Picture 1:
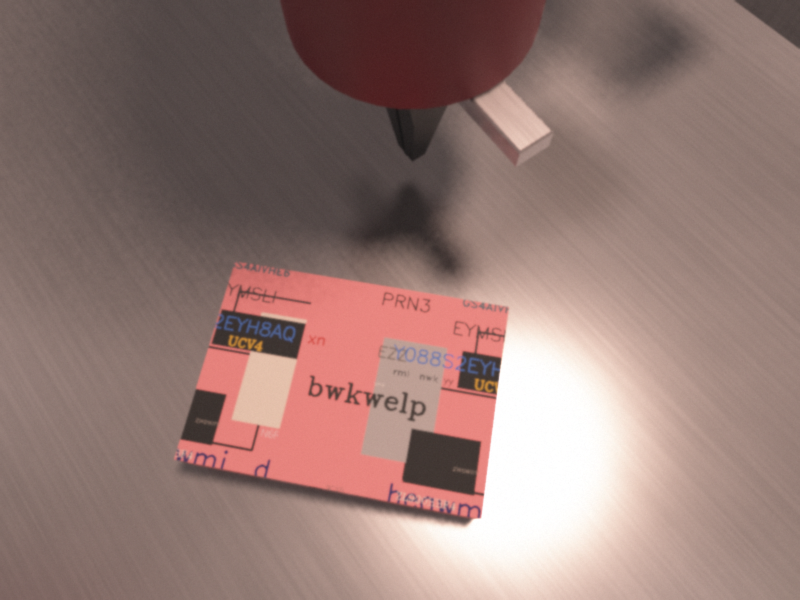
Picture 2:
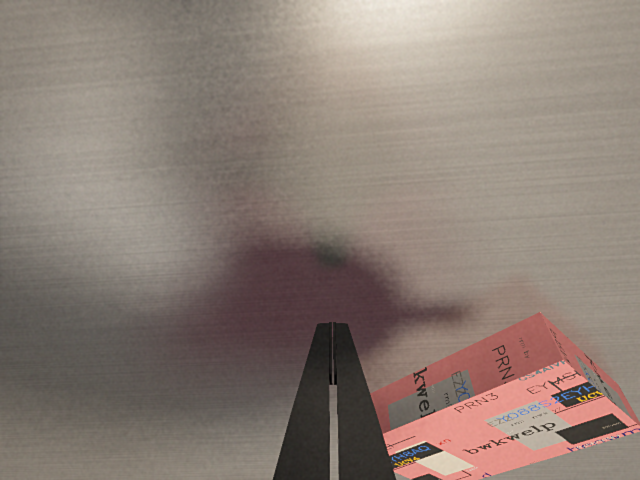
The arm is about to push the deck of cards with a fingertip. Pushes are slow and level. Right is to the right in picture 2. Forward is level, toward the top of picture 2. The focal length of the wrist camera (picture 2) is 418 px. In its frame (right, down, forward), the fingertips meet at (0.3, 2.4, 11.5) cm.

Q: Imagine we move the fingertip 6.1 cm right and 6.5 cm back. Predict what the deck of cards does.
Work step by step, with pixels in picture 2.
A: The push goes from (332, 327) to (491, 435).
In picture 2, it goes mostly right.
The center of mass is at (480, 417). Projected to the push's height, it's at (483, 428).
The push's line passes through the center of mass.
Pushing right, through the center of mass, slides it with almost no turn.
Answer: It slides along with almost no turn.
